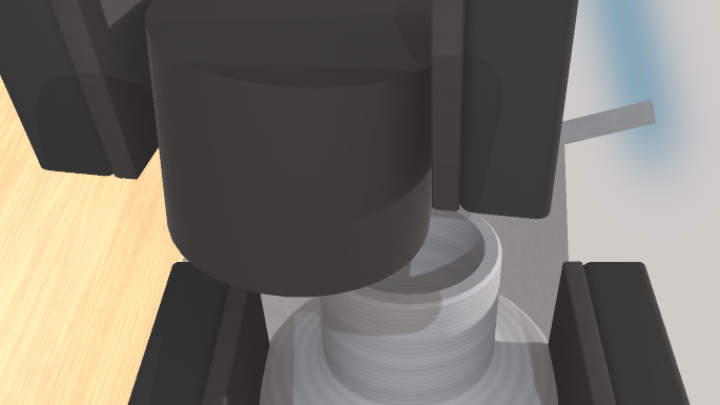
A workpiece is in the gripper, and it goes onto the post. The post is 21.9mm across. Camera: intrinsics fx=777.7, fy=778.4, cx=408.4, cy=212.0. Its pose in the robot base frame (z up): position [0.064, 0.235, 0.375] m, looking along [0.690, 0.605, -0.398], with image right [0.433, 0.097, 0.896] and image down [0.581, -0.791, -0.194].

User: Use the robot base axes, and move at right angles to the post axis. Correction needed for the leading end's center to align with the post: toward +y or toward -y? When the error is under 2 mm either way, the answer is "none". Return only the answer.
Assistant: +y
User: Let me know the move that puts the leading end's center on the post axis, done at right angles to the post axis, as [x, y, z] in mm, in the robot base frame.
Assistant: [6.1, 6.0, 9.1]
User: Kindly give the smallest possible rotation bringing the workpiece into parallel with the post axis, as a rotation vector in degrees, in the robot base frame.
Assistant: [-2, -5, 0]
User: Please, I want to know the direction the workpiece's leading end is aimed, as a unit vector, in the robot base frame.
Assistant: [0.83, -0.29, -0.47]
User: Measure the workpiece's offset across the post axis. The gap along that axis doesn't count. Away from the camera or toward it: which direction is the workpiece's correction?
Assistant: Away from the camera.
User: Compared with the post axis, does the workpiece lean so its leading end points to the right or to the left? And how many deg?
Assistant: 5° left
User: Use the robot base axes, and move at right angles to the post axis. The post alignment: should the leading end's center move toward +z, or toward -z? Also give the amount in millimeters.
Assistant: 9 mm +z
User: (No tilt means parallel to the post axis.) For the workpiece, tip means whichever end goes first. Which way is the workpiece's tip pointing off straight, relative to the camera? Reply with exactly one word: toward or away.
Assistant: away
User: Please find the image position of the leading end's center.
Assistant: (301, 211)
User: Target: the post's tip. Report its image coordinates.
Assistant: (408, 244)
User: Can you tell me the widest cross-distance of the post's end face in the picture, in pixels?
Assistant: 179
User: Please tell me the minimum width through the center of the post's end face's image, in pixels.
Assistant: 108
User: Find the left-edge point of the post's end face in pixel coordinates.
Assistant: (319, 248)
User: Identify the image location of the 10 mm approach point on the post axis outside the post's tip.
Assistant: (408, 171)
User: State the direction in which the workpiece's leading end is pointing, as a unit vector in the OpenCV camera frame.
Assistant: [-0.09, 0.81, 0.59]
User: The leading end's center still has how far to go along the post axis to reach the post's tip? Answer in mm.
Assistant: 8 mm
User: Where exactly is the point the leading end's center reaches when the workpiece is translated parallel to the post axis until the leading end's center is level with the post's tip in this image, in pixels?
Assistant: (307, 272)
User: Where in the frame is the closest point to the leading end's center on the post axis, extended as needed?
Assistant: (408, 185)
